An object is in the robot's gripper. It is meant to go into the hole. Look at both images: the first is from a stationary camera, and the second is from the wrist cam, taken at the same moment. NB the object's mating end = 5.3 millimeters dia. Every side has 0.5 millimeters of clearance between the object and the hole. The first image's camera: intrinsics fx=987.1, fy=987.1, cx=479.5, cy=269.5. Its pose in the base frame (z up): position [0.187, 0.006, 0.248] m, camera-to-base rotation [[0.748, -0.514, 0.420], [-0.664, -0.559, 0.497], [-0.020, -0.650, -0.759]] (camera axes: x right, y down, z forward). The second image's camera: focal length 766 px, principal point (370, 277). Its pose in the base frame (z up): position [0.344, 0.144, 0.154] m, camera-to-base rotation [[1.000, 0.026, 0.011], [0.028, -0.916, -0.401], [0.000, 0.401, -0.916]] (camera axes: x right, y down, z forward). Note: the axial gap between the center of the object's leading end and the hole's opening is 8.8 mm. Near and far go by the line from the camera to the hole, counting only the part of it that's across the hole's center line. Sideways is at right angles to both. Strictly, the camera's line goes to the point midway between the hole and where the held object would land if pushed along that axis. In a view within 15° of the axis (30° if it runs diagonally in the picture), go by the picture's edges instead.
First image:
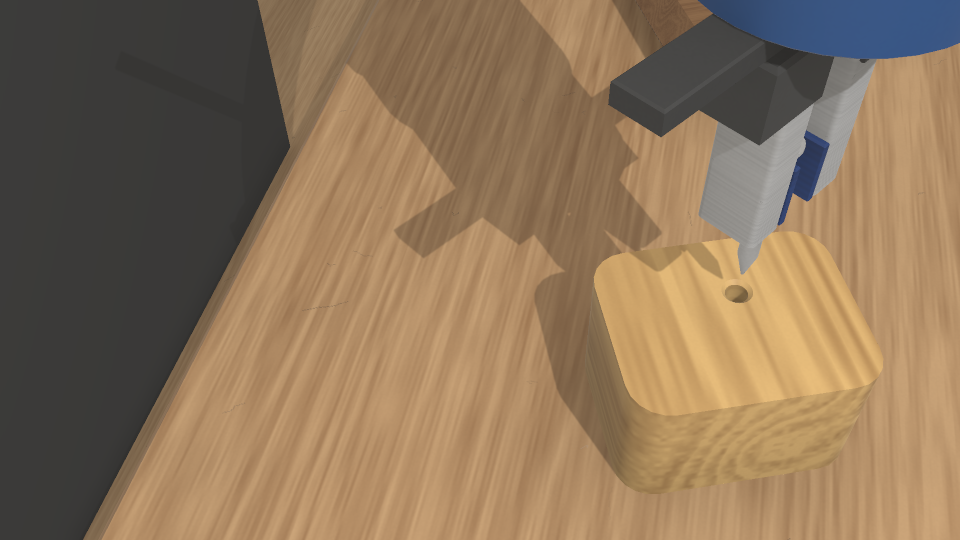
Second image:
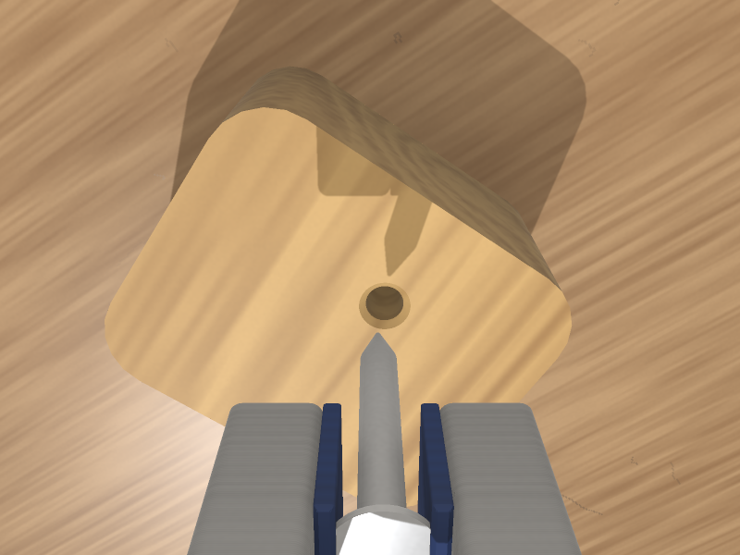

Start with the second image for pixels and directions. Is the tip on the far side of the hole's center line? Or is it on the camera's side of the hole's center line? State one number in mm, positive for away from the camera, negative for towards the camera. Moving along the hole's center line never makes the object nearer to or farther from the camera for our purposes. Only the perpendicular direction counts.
0.6
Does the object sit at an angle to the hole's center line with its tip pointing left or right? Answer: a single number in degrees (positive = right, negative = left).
0
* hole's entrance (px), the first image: (737, 291)
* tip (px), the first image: (742, 273)
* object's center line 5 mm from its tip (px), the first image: (745, 261)
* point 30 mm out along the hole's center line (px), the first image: (758, 214)
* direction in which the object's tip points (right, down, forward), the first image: [0.02, 0.65, 0.76]
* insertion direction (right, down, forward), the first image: [0.02, 0.65, 0.76]
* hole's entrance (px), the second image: (384, 306)
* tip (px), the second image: (377, 334)
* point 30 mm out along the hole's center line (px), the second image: (388, 408)
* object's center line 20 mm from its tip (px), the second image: (379, 407)
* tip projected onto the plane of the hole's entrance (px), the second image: (377, 309)
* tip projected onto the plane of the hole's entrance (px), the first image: (736, 294)
